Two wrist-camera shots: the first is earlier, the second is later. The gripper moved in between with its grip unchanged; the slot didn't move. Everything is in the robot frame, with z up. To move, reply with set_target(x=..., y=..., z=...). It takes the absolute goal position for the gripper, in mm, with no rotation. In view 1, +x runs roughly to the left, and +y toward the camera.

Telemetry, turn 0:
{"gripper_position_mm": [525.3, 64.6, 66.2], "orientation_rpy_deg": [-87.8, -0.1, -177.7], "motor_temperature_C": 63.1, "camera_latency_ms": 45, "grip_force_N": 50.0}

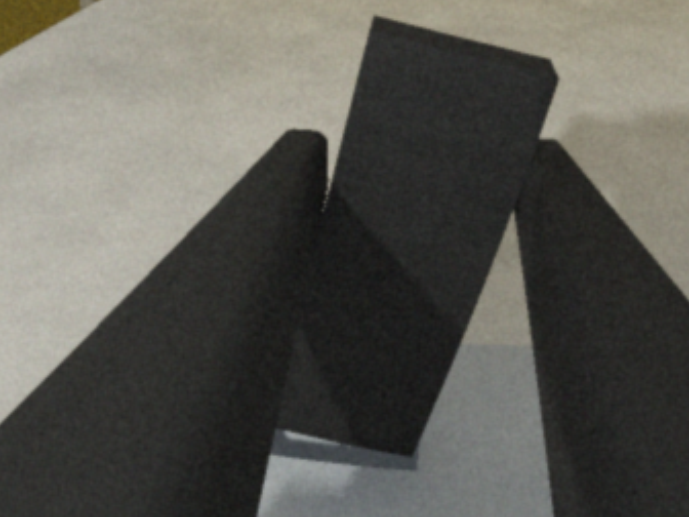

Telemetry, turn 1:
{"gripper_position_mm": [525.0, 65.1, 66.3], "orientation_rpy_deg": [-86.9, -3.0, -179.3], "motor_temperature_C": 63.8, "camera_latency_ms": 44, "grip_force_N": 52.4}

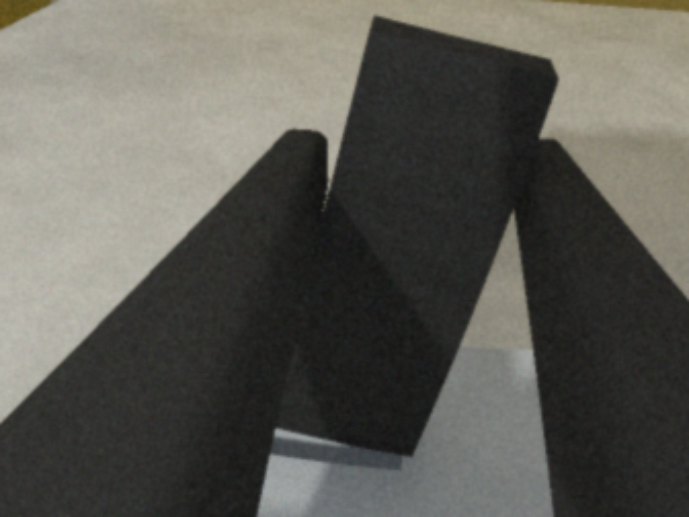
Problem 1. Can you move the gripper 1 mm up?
set_target(x=525.0, y=65.1, z=67.3)
